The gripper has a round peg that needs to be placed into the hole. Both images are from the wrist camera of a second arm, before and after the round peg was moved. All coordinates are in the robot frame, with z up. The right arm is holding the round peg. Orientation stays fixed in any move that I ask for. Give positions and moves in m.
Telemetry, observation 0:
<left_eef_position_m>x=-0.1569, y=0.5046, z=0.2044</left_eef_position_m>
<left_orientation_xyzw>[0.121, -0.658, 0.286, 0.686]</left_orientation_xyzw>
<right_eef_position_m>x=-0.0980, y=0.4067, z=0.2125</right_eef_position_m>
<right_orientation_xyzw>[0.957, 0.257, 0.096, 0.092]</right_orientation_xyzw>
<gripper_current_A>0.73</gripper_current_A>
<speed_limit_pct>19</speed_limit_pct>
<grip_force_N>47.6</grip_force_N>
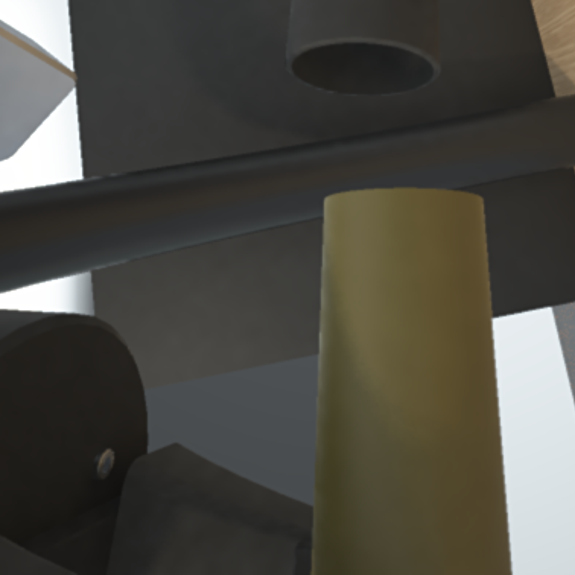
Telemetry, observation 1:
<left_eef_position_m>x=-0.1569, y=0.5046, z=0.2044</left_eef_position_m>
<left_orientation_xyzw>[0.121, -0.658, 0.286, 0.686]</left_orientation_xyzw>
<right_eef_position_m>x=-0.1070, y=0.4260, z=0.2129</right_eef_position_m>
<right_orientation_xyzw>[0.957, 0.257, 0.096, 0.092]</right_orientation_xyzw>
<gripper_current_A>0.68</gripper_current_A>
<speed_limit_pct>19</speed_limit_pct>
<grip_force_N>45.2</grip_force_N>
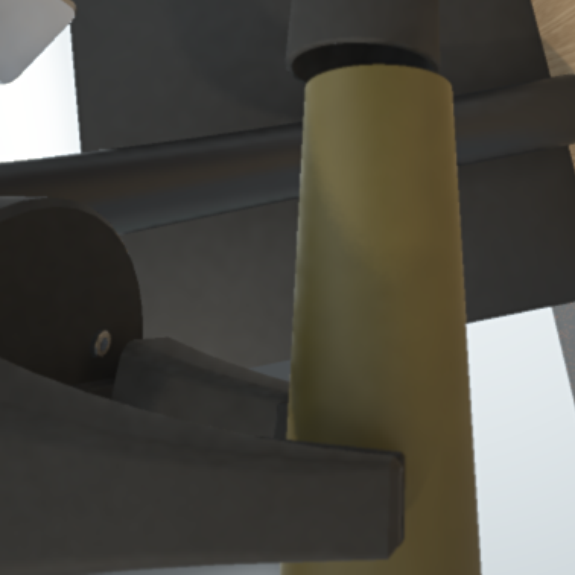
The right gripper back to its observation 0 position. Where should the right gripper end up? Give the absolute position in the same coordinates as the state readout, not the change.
x=-0.0980, y=0.4067, z=0.2125
